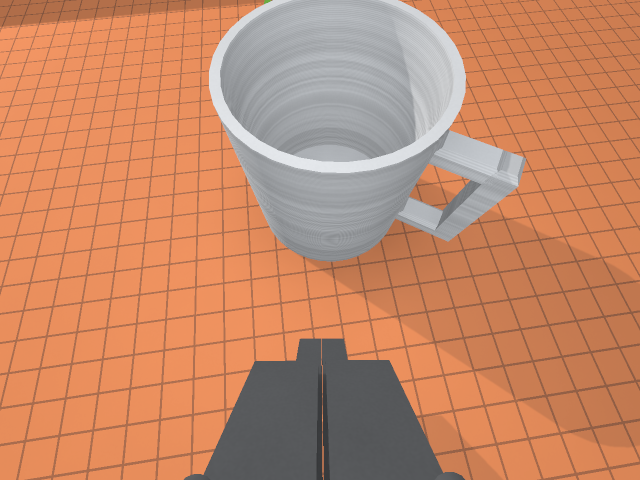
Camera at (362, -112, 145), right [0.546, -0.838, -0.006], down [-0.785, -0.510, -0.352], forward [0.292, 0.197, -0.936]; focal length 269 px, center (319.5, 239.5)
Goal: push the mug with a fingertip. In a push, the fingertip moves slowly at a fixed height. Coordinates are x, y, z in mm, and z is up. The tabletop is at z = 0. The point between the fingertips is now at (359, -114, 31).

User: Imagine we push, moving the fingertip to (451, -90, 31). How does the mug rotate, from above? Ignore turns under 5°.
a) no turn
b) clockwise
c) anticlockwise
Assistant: c
